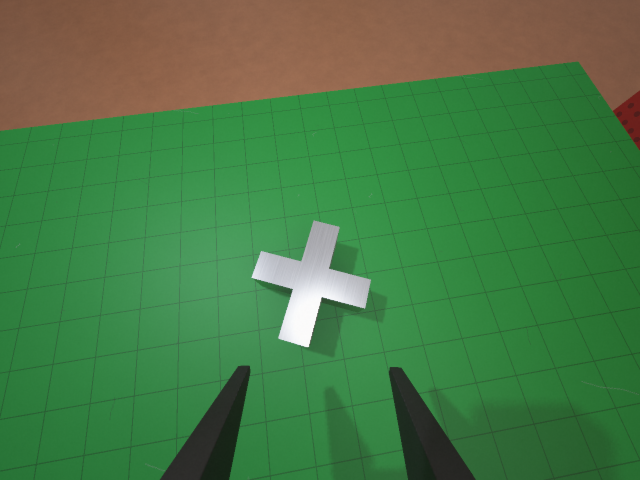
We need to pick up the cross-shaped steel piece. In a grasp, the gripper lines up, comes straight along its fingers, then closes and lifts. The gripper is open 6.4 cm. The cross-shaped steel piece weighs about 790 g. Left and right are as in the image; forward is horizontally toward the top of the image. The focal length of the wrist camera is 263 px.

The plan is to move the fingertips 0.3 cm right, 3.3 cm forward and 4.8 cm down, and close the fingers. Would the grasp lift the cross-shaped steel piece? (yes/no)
no

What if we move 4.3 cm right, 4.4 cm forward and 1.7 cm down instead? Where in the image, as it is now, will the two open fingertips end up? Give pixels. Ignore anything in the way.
(339, 280) and (450, 281)

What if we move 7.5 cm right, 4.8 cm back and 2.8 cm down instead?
(405, 469) and (533, 470)

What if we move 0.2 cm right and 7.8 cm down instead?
(279, 355) and (366, 356)

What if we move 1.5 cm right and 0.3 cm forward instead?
(282, 360) and (420, 361)
